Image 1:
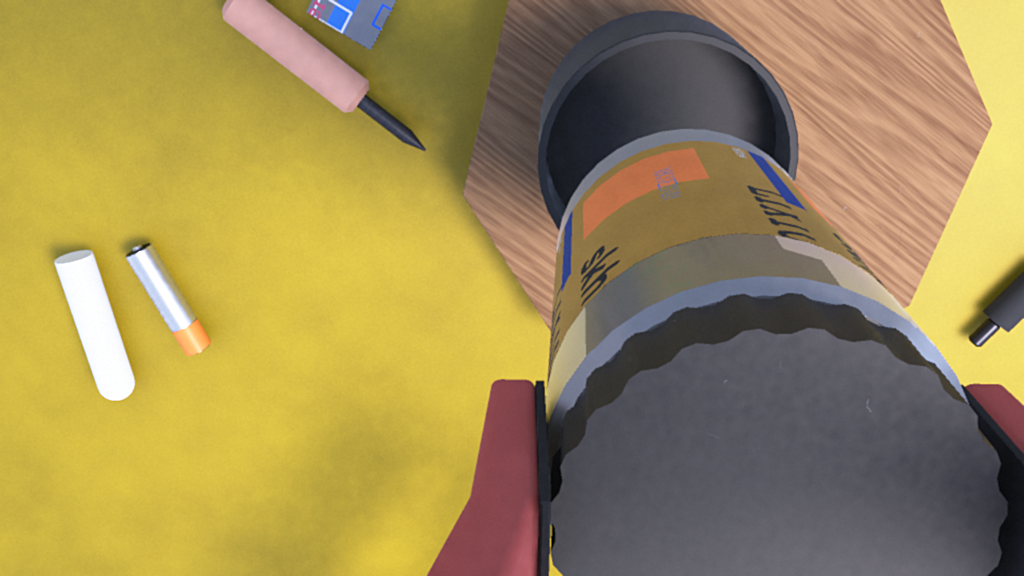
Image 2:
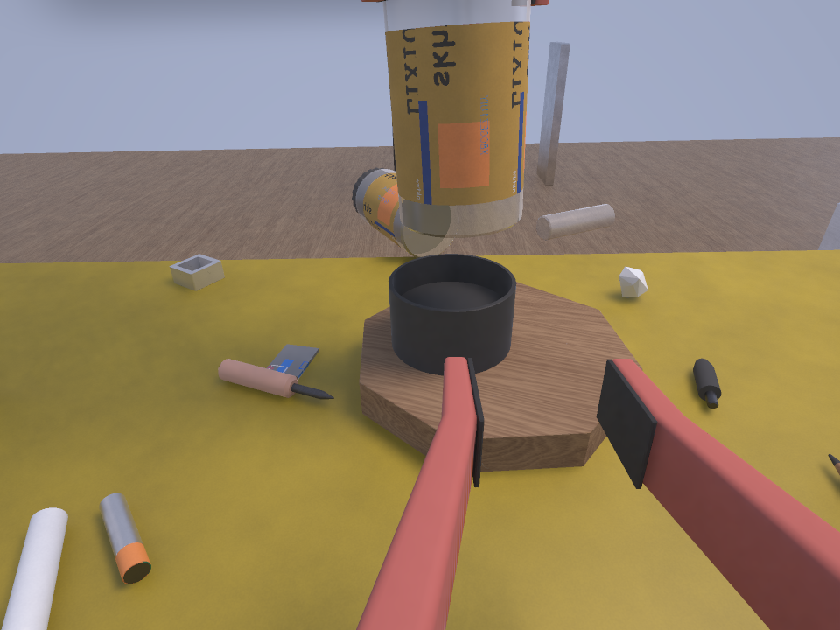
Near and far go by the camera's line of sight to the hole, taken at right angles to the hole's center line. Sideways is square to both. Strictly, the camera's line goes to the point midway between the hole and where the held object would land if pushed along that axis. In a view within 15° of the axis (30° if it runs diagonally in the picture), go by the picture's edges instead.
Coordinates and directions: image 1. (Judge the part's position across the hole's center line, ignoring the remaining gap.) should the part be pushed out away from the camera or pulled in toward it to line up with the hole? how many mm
pulled in toward the camera, 10 mm
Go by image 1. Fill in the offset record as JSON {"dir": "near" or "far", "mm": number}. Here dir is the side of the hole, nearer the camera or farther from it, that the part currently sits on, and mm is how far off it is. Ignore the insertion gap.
{"dir": "far", "mm": 10}
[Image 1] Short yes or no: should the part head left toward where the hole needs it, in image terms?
No
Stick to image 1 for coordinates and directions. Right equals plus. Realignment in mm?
4 mm
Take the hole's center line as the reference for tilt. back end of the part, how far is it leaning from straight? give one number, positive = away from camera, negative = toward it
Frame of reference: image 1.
-3°
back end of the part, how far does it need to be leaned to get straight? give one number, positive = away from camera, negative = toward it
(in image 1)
+3°
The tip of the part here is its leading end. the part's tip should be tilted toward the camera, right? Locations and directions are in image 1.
yes
